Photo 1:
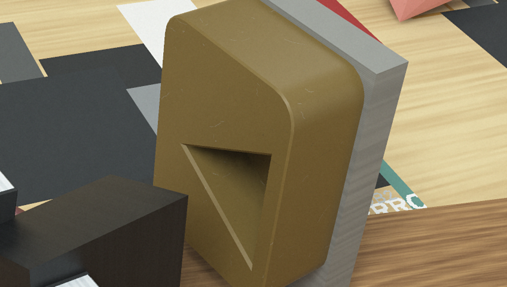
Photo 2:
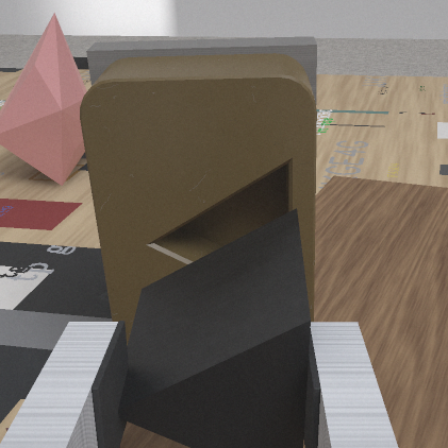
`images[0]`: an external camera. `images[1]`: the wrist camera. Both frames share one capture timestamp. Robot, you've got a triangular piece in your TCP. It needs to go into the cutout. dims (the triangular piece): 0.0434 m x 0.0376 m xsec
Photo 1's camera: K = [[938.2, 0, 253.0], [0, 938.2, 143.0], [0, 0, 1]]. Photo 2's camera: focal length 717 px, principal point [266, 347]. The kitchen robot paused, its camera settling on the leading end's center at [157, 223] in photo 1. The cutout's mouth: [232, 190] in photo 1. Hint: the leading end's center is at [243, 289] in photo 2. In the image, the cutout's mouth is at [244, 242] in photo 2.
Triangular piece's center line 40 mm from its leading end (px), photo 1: [35, 281]
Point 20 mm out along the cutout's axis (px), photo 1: [180, 213]
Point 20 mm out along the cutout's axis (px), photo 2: [243, 274]
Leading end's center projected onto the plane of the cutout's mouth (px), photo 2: [244, 242]
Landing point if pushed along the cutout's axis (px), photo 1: [232, 190]
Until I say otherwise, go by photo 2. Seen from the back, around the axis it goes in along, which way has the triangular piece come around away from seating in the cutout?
Clockwise
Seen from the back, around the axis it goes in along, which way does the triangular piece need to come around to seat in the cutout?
Counterclockwise
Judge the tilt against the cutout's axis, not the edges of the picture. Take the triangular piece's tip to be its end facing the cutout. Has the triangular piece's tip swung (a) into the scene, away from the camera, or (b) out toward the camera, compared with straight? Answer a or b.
b
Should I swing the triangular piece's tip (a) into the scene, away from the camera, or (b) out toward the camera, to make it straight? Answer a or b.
a
